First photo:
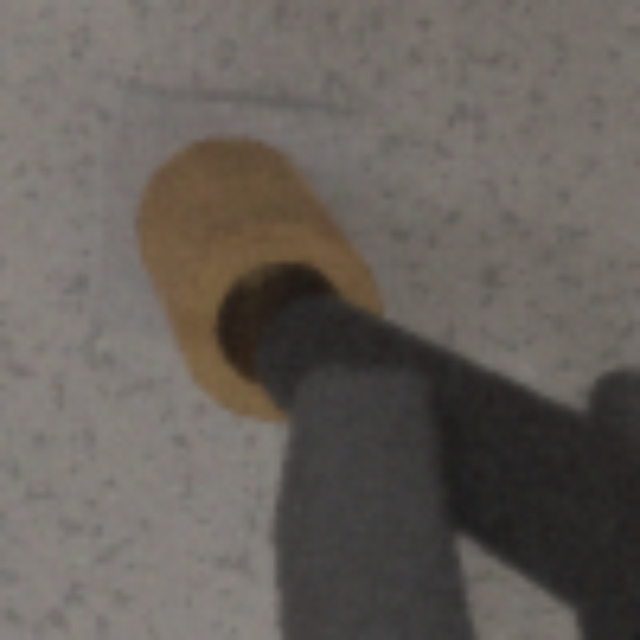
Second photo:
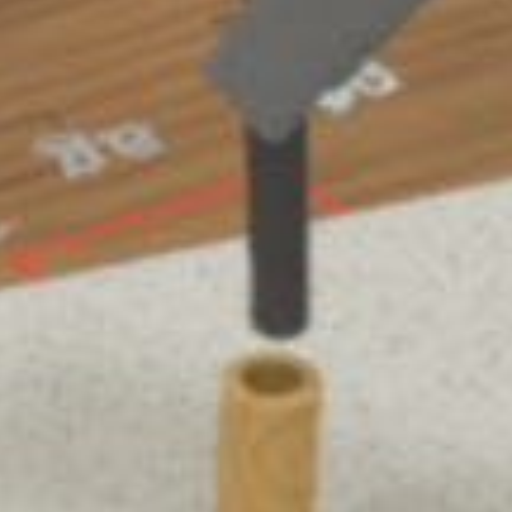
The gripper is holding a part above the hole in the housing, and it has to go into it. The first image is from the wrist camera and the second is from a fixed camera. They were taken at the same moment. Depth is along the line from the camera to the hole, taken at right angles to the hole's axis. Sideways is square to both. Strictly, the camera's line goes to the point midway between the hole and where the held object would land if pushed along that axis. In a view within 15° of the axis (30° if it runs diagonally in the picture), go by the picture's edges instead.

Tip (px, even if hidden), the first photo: (315,357)
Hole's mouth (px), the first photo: (281,325)
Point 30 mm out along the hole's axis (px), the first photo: (362,469)
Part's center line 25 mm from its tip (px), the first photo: (430,423)
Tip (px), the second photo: (280,331)
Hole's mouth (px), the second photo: (271,378)
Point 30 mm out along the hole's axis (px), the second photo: (282,174)
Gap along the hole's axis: 6 mm
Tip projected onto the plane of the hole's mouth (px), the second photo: (278,374)
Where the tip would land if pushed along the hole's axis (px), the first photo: (299,329)

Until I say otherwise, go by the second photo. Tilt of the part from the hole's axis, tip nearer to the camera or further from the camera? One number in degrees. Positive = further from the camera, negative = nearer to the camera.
-7.9

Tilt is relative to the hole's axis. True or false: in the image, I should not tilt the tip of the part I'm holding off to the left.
False

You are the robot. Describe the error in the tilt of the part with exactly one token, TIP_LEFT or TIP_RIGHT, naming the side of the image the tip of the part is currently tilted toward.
TIP_RIGHT

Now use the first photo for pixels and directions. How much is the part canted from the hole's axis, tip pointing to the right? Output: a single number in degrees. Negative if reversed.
-8.0

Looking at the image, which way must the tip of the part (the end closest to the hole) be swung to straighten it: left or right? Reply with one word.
right

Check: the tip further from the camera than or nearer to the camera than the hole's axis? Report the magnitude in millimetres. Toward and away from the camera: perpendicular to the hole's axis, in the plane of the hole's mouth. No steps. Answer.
1 mm further

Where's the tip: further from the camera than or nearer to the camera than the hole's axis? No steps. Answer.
Further
